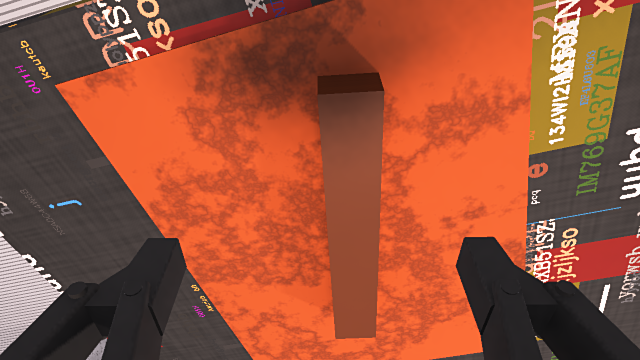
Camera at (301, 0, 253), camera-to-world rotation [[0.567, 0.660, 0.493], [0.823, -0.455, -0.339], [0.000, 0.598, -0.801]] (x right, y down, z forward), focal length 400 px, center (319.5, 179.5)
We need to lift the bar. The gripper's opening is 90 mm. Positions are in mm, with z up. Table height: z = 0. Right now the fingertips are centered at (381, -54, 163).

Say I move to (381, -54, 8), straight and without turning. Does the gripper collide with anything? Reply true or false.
false
